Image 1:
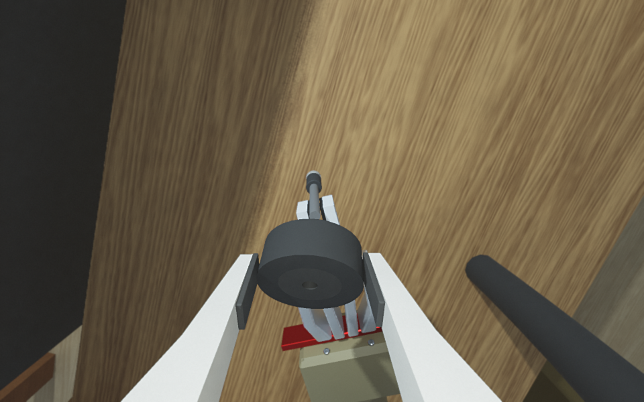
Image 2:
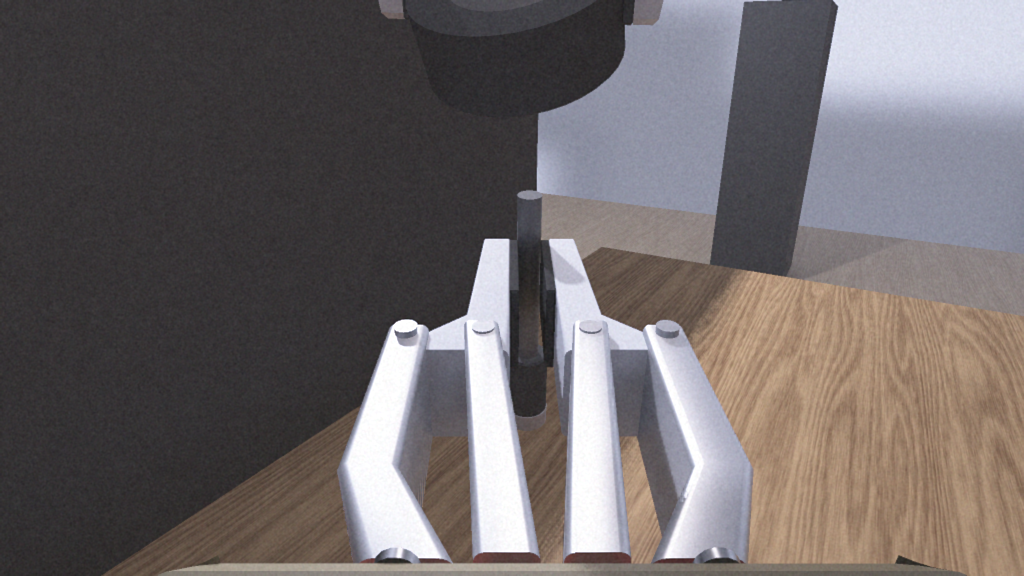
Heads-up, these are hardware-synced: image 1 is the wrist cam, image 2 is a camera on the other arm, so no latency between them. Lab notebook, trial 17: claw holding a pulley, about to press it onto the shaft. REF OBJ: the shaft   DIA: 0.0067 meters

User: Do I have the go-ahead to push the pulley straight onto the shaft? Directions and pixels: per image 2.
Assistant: No. Tilt the pulley's tail end 9° right and 21° away from the camera, pivoting on its leading end. Shift the pulley 1.6 mm right and 1.3 mm away from the camera. Then push it straight on.
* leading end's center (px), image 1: (313, 249)
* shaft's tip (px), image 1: (314, 216)
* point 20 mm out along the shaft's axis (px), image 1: (315, 232)
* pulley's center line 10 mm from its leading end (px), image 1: (311, 267)
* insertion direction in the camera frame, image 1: [-0.04, -0.36, 0.93]
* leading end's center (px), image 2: (525, 59)
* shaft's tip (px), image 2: (529, 194)
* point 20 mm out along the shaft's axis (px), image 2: (531, 119)
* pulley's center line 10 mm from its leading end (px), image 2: (518, 18)
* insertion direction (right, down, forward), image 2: [0.00, 0.87, 0.49]
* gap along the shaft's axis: 34.4 mm
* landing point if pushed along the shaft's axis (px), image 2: (523, 196)
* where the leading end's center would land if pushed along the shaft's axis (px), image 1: (312, 218)

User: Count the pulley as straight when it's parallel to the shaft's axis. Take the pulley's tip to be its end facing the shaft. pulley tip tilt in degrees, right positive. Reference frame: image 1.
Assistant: 5

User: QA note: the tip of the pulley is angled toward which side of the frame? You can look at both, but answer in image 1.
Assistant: Right

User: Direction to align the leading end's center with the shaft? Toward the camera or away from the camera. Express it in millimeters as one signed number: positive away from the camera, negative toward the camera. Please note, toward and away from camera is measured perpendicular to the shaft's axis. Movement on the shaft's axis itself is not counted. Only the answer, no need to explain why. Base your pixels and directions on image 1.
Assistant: -1.6

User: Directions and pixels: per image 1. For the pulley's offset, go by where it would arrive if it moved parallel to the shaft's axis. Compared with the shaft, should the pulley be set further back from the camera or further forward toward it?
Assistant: Further forward
